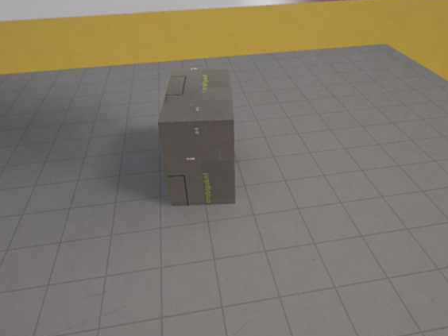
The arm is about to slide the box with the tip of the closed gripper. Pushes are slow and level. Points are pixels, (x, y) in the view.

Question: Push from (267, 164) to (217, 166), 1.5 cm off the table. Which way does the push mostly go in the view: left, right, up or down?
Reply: left

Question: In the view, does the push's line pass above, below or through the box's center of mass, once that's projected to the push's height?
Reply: Below it

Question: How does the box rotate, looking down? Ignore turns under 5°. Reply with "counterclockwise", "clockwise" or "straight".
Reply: clockwise
